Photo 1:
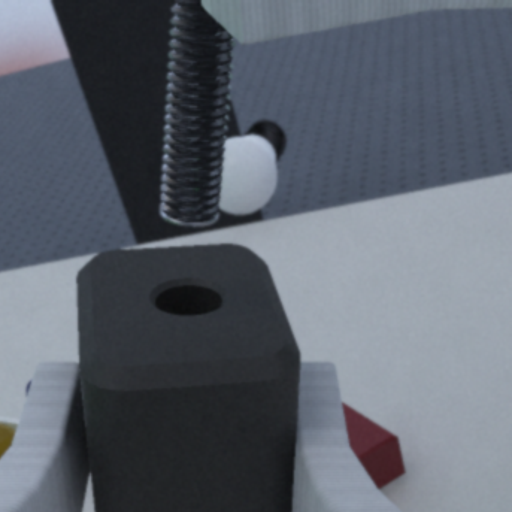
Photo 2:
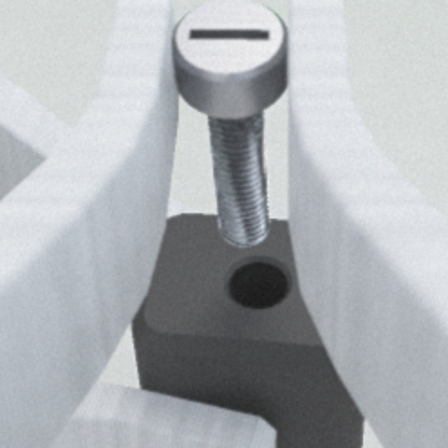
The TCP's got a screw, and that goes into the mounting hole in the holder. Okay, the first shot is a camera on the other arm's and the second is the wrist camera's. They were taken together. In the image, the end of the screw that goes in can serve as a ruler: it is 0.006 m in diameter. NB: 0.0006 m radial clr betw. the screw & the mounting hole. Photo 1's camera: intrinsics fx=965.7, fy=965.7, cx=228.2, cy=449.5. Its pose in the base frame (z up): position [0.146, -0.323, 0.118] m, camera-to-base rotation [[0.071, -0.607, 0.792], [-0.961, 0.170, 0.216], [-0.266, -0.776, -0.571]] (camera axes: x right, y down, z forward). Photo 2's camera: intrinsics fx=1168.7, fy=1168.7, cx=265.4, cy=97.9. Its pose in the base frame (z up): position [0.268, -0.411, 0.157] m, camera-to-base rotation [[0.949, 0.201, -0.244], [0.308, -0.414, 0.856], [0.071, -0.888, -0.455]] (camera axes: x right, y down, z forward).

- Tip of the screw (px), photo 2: [244, 228]
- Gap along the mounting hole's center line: 9.7 mm

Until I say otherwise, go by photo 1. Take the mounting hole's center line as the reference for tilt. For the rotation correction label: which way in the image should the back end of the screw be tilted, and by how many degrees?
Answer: Left, 5°

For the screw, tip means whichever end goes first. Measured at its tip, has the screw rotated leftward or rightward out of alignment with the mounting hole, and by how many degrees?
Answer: Leftward, 5°
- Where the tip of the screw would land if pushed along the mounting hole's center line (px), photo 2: [246, 281]
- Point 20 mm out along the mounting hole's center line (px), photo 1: [184, 106]
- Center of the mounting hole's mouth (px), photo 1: [188, 296]

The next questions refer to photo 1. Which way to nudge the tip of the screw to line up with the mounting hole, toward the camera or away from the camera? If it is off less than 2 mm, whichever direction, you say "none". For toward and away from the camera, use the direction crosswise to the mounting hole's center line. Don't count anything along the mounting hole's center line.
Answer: none
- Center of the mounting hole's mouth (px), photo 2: [258, 281]
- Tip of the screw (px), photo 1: [189, 215]
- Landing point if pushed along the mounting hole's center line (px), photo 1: [191, 302]
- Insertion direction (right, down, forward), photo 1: [0.00, 0.79, 0.61]

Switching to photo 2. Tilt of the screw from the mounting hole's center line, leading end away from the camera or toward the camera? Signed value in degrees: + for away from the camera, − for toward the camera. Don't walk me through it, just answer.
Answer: 5

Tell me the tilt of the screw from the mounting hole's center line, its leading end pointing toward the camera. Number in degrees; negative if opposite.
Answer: -5
